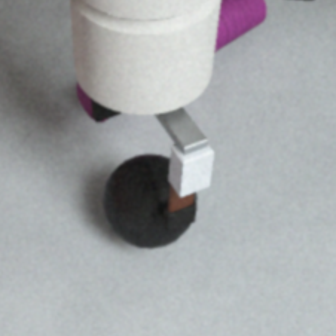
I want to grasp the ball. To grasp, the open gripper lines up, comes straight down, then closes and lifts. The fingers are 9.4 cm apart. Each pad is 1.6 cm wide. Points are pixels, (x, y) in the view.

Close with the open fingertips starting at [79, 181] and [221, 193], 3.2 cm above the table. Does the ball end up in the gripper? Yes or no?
Yes
